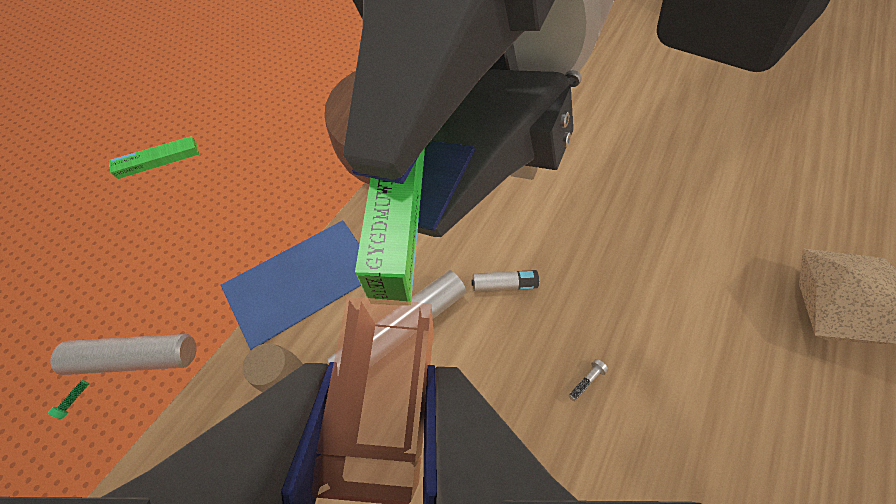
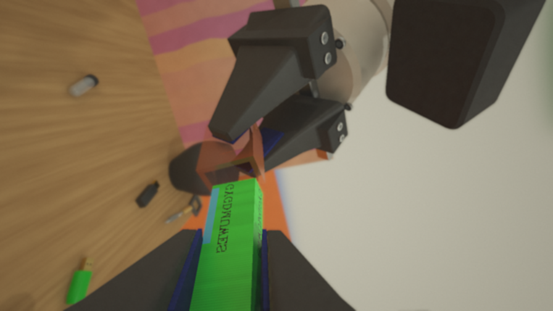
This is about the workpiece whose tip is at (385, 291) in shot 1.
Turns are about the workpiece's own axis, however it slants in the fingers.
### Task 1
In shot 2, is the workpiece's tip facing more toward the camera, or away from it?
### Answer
away

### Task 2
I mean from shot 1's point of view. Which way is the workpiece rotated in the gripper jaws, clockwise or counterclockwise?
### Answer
clockwise

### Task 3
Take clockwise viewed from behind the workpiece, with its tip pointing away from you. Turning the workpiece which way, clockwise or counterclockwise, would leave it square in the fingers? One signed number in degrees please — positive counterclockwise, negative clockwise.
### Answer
-19

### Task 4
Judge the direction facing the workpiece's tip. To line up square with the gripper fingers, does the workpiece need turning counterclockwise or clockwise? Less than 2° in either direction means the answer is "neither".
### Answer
counterclockwise

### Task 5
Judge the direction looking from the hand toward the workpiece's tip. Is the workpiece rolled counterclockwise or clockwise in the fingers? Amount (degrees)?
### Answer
counterclockwise, 19°
